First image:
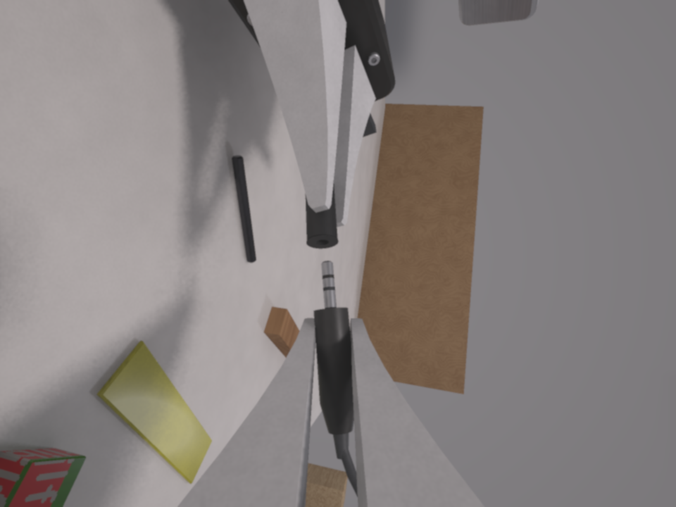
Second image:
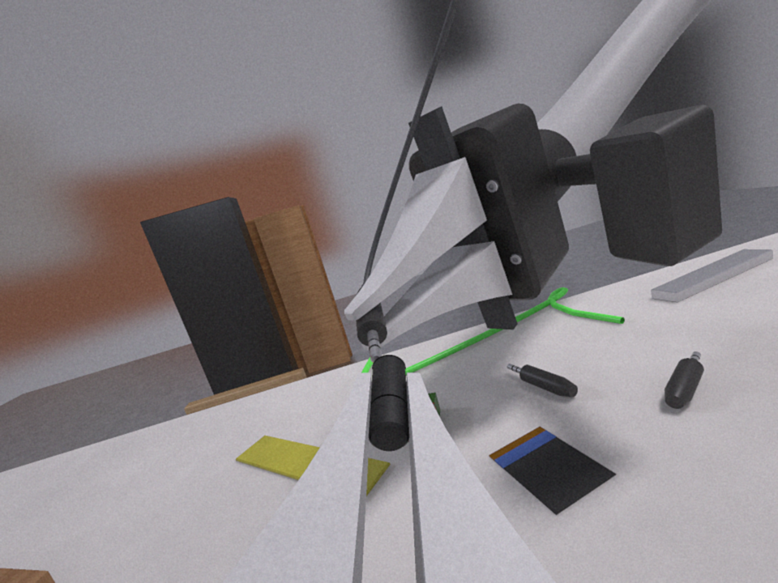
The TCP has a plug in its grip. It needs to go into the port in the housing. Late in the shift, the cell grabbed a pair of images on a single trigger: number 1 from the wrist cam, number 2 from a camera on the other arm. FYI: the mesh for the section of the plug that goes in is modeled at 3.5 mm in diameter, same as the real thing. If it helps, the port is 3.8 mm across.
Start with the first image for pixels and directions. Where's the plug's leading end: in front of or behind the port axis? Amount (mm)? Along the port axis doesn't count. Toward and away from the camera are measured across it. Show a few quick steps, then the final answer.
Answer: The first image: tip at (326, 261), port at (322, 242)
The second image: tip at (376, 359), port at (388, 368)
Let g be the gap along the axis, d the offset away from the first image's camera, and s the offset to the right in the first image
s ≈ 1.0 mm
In the first image it looks 5.8 mm out along the axis: 0.91 g + 0.41 d = 5.8
In the second image it looks -3.7 mm across the axis (right is positive): -0.91 d - 0.41 s = -3.7
Solving: g = 4.7 mm, d = 3.6 mm
Answer: 3.6 mm behind
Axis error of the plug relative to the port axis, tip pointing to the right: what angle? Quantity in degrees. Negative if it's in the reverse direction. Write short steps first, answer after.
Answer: Tip at (326, 261)
30 mm back along its center line: (335, 369)
If it were straight, that would be at (332, 369)
The difference has a component of 2.9 px to the right
At about 3.78 px/mm, that's 2.9 / 3.78 = 0.8 mm
Its back end leans asin(0.8 / 30) = 2° that way, so its tip points to the left
Answer: -2
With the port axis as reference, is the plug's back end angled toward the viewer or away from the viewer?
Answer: Away
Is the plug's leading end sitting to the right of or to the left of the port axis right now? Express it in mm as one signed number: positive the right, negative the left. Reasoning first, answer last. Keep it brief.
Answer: Tip at (326, 261), port at (322, 242)
Gap along the axis ≈ 4.7 mm
Pushed straight in, it lands at (326, 246)
Its miss has a component of 3.4 px to the right
Scale that way ≈ 3.39 px/mm
Offset = 3.4 / 3.39 = 1.0 mm
Answer: 1.0
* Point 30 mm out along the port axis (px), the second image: (388, 313)
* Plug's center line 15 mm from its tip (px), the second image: (372, 332)
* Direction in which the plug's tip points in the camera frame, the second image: [0.12, 0.42, -0.90]
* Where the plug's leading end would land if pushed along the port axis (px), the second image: (375, 369)
